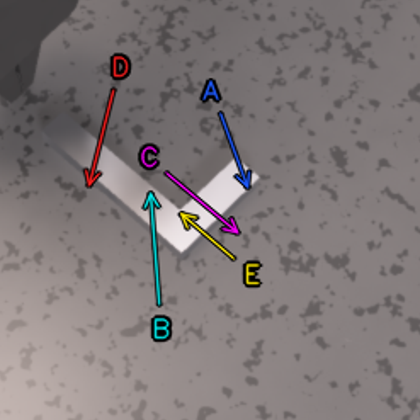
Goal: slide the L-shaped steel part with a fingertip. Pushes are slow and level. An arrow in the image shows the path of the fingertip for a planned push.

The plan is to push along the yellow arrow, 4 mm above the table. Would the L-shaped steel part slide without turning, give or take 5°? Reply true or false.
true
